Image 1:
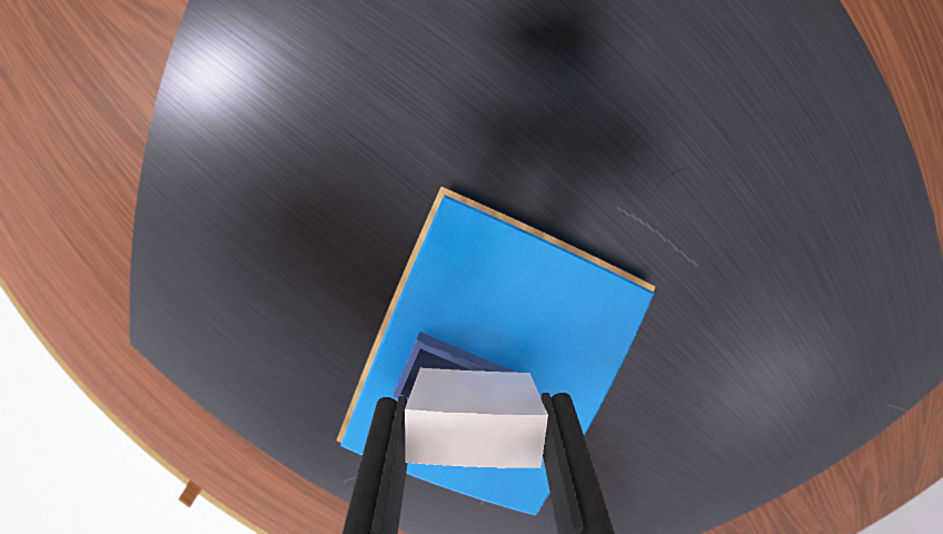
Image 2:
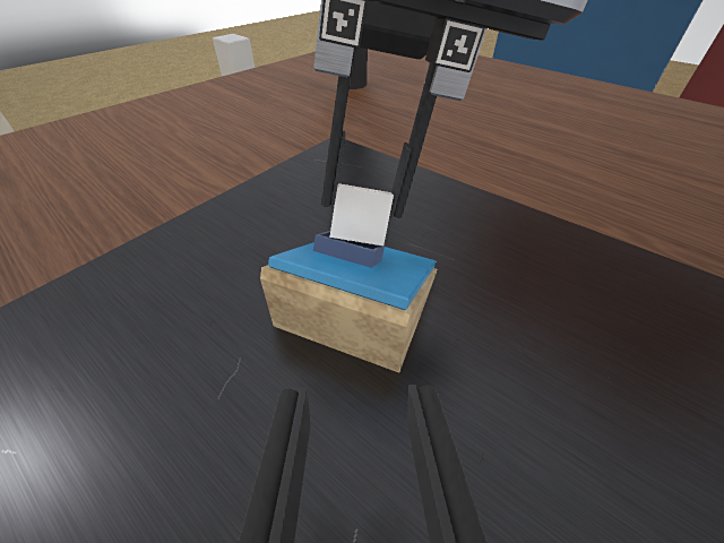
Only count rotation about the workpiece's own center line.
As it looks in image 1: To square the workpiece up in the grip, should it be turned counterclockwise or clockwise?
counterclockwise

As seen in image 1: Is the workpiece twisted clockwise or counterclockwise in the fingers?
clockwise

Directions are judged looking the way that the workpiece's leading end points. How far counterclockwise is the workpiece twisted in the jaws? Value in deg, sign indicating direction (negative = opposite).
-4
